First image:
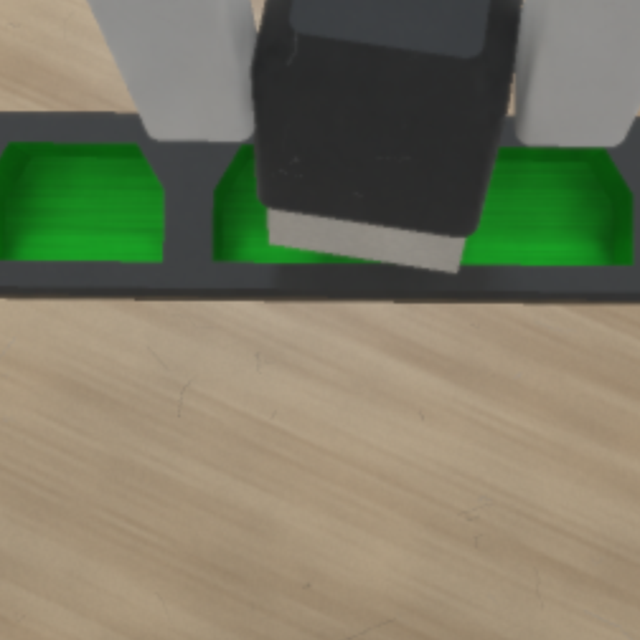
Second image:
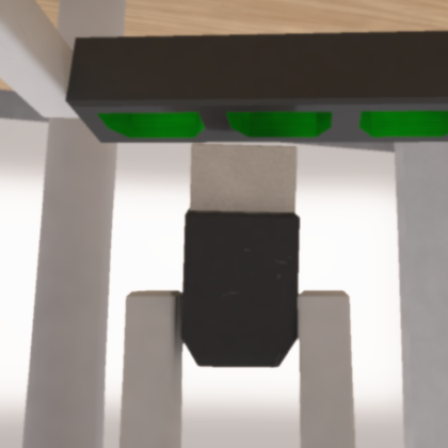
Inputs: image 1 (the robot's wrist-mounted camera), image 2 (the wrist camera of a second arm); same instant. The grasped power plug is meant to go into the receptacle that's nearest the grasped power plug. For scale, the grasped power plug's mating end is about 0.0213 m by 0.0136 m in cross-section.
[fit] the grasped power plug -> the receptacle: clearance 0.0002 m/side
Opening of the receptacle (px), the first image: (305, 203)
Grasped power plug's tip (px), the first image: (371, 205)
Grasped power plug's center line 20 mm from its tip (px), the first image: (380, 119)
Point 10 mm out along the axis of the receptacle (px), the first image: (303, 194)
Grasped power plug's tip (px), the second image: (243, 145)
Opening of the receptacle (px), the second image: (280, 125)
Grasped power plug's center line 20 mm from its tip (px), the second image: (240, 240)
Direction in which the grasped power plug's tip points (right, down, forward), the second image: [0.03, -1.00, 0.02]
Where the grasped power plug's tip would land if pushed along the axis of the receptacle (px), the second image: (244, 124)
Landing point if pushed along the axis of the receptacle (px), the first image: (371, 210)
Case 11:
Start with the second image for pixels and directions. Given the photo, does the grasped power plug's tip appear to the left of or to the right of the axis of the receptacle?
Left
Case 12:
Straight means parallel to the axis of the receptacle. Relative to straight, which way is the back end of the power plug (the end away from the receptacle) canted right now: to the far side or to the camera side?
Far side
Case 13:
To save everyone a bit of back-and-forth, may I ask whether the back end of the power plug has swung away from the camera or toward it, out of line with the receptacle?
Away
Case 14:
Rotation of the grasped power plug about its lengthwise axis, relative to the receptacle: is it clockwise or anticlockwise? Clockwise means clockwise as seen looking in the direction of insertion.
Clockwise
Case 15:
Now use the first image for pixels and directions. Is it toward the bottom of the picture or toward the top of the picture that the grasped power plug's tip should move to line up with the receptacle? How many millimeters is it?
0.8 mm up
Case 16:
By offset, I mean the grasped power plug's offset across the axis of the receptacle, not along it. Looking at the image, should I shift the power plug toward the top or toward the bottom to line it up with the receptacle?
Shift it toward the top of the image.
